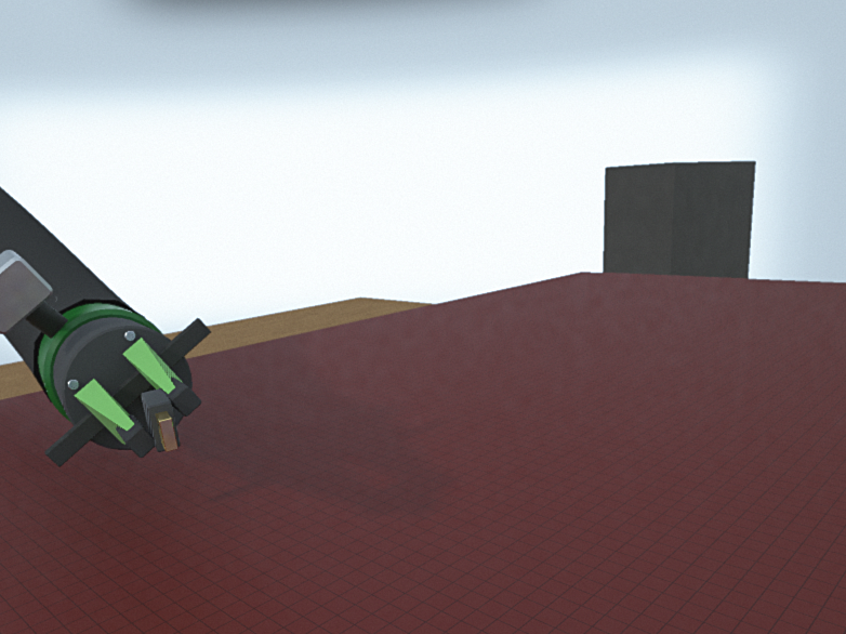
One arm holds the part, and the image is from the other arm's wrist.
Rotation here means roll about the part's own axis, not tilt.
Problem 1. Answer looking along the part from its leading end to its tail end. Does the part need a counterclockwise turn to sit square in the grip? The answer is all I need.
yes

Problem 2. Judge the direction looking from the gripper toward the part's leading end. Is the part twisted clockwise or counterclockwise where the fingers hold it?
counterclockwise

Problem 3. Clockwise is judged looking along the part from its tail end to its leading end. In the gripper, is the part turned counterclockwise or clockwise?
counterclockwise
